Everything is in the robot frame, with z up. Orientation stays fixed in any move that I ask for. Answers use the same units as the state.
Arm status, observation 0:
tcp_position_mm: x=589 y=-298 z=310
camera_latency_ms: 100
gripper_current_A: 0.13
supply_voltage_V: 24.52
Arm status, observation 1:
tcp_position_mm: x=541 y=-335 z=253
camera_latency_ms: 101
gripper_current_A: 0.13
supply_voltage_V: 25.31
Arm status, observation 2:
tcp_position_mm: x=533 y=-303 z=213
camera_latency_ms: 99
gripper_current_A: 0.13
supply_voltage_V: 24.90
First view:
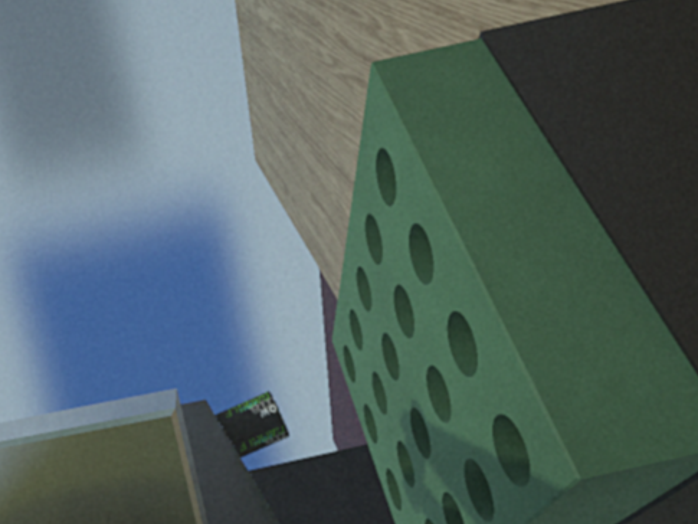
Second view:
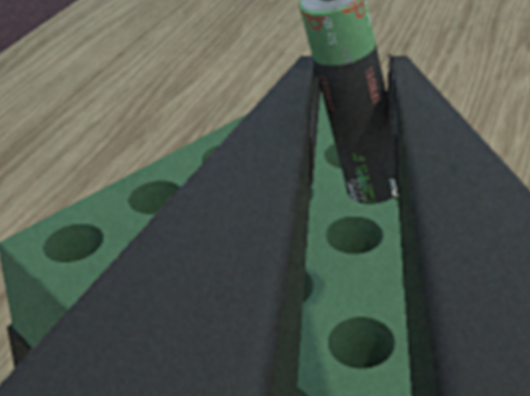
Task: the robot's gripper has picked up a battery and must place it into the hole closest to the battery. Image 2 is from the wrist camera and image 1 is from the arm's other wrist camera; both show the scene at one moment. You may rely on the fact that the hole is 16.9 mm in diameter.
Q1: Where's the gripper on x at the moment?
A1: 533

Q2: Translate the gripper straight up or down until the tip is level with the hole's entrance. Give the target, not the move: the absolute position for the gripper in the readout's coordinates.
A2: x=533 y=-303 z=168

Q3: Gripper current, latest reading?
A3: 0.13 A

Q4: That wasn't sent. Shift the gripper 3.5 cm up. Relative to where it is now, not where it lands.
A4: x=0 y=0 z=35
